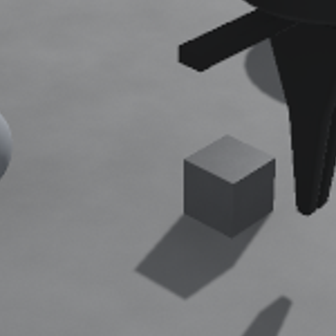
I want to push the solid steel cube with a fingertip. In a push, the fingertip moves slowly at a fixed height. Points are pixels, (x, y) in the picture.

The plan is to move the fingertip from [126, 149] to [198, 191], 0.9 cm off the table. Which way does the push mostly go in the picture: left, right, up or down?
right

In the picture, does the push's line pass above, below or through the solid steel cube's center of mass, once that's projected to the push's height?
Below it

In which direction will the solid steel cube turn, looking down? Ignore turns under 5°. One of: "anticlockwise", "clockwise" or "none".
anticlockwise
